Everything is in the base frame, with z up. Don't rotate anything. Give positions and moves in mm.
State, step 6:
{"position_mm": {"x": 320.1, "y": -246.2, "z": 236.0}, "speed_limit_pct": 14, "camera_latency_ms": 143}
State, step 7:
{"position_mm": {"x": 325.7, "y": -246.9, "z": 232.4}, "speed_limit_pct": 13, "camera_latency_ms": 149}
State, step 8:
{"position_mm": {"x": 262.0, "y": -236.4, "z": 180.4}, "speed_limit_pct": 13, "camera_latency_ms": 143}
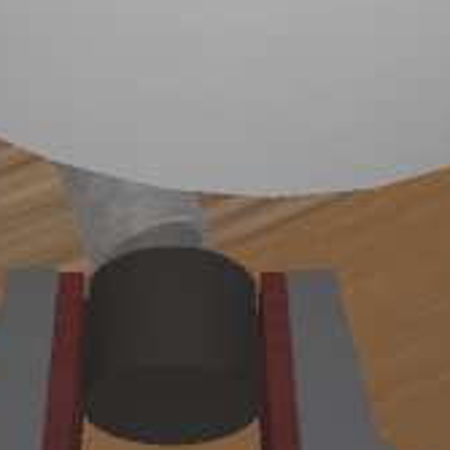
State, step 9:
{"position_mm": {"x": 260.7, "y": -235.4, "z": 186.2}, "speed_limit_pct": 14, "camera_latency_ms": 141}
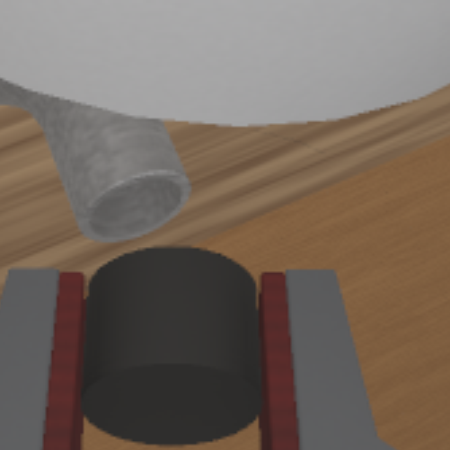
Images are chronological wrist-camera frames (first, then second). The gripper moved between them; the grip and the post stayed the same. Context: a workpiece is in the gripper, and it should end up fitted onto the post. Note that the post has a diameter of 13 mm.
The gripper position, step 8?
{"x": 262.0, "y": -236.4, "z": 180.4}

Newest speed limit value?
14%

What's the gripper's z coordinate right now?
186.2 mm
